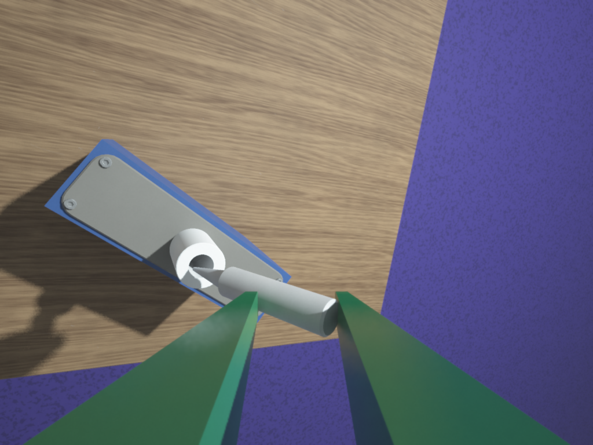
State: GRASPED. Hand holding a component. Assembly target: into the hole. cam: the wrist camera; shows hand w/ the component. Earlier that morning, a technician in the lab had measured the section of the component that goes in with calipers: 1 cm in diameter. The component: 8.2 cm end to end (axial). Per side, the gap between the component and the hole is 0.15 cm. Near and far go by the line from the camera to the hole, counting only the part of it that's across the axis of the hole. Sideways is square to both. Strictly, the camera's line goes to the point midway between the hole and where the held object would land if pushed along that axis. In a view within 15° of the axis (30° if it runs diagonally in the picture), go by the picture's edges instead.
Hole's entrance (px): [201, 266]
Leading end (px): [194, 268]
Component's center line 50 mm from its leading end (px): [267, 295]
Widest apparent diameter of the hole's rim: 26 px
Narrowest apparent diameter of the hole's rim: 23 px
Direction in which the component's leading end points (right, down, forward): [-0.80, -0.14, 0.58]
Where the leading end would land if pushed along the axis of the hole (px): [193, 267]
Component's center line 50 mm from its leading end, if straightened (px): [215, 313]
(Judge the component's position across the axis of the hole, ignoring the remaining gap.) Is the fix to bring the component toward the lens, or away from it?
Away from the lens, 1.6 mm.
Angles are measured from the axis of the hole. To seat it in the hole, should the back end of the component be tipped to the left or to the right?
left
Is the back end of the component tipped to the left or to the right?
right
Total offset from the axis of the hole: 4.1 mm
